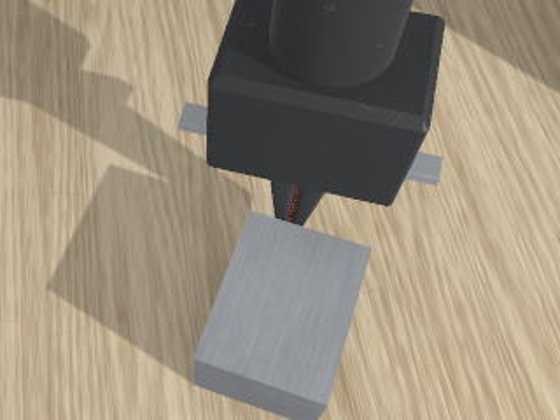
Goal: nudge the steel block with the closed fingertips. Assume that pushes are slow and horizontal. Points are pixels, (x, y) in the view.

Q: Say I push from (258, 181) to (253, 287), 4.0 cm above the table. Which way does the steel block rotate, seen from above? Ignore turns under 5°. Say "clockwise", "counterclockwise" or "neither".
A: counterclockwise
